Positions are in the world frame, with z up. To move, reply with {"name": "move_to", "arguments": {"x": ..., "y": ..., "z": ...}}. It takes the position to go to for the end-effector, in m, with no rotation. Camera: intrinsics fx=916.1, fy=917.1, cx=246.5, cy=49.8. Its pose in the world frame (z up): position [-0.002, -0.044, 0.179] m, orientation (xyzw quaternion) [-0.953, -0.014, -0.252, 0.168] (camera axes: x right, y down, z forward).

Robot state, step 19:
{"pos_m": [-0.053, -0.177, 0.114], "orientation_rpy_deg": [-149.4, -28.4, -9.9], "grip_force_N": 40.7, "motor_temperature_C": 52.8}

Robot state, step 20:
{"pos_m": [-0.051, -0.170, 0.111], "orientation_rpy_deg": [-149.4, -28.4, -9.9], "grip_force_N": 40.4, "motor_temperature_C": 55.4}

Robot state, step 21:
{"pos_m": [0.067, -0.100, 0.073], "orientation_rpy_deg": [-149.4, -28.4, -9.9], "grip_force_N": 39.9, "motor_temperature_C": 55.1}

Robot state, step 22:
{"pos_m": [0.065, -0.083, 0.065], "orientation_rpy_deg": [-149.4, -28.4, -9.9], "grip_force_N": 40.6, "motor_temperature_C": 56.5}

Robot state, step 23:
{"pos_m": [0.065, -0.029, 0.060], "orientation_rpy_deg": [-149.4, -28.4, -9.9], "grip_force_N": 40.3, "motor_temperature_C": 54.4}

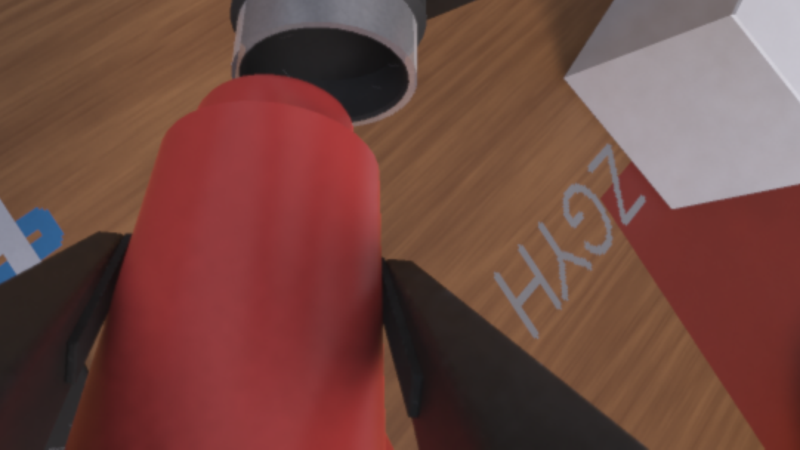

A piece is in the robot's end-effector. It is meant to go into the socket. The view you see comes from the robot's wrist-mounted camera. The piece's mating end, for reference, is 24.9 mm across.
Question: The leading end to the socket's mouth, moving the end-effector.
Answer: {"name": "move_to", "arguments": {"x": 0.071, "y": -0.023, "z": 0.065}}
